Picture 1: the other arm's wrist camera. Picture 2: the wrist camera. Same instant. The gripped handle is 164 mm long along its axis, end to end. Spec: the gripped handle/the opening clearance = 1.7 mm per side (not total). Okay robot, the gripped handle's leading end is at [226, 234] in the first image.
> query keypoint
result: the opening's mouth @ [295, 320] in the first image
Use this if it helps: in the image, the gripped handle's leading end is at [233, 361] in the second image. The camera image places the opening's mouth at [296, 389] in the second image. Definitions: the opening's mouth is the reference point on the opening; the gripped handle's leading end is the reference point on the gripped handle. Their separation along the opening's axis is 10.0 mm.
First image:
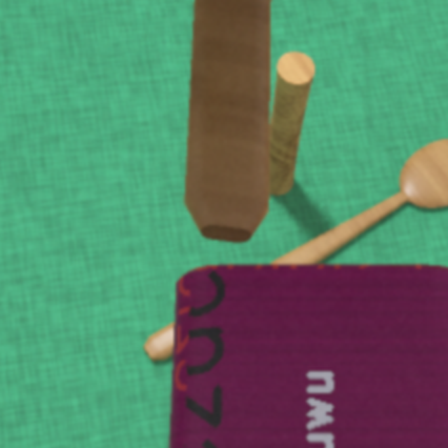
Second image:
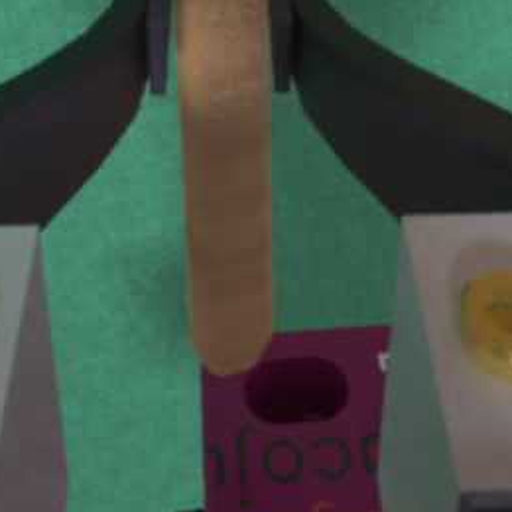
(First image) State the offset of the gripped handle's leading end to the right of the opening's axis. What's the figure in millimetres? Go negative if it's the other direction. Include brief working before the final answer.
Leading end at [226, 234], opening at [295, 320]
Gap along the axis ≈ 10.0 mm
Pushed straight in, it lands at [223, 312]
Its miss has a component of 72.0 px left
Scale that way ≈ 8.43 px/mm
Offset = 72.0 / 8.43 = 8.5 mm
Final answer: -8.5
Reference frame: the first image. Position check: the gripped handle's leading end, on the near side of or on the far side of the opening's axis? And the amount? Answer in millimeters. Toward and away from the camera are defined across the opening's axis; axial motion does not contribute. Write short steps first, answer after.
The first image: leading end at [226, 234], opening at [295, 320]
The second image: leading end at [233, 361], opening at [296, 389]
Let g be the gap along the axis, d the offset away from the first image's camera, and s the offset to the right in the first image
s ≈ -8.5 mm
In the first image it looks 10.3 mm out along the axis: 0.95 g - 0.32 d - 0.01 s = 10.3
In the second image it looks 2.7 mm out along the axis: 0.59 g + 0.79 d + 0.17 s = 2.7
Solving: g = 10.0 mm, d = -2.2 mm
Final answer: 2.2 mm to the near side
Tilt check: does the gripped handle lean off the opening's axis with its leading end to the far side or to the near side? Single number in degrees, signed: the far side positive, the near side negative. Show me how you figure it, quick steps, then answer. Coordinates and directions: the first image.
Leading end at [226, 234]
30 mm back along its center line: [231, 38]
If it were straight, that would be at [232, 18]
The difference has a component of 18.2 px to the far side
At about 4.66 px/mm, that's 18.2 / 4.66 = 3.9 mm
Its back end leans asin(3.9 / 30) = 7° that way, so its leading end points to the near side
Final answer: -7
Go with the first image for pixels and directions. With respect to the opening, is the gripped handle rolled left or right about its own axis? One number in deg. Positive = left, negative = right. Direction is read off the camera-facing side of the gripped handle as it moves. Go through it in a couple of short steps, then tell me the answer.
Across its leading end, its midline runs from [200, 230] to [251, 237]
Matched to the opening, that would run from [200, 234] to [251, 233]
So it's rolled about 16° right
Final answer: -16
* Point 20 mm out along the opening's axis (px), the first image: [296, 169]
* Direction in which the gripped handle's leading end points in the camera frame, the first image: [0.01, 0.92, -0.39]
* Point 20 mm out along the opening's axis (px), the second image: [299, 279]
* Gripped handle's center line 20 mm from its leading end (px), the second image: [228, 226]
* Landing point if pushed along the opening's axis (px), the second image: [233, 414]
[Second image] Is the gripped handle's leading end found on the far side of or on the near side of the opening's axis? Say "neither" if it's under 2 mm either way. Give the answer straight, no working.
Near side
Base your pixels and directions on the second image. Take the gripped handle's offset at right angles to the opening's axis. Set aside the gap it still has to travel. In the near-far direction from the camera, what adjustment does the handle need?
Move it farther from the camera.
